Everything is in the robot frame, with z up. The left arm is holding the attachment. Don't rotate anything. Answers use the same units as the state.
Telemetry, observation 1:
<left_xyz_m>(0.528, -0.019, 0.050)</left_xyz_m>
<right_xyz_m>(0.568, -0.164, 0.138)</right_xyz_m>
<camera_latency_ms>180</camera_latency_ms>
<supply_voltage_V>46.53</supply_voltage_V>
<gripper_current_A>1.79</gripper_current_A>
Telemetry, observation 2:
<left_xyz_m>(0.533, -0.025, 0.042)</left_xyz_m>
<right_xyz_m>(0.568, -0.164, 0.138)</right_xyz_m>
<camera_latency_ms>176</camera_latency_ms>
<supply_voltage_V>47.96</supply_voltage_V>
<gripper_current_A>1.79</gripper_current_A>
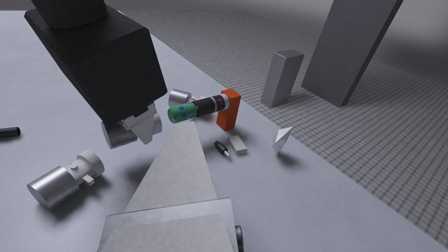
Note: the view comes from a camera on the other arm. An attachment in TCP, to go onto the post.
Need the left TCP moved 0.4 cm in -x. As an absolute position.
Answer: (0.529, -0.025, 0.042)
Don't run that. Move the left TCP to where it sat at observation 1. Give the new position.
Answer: (0.528, -0.019, 0.050)
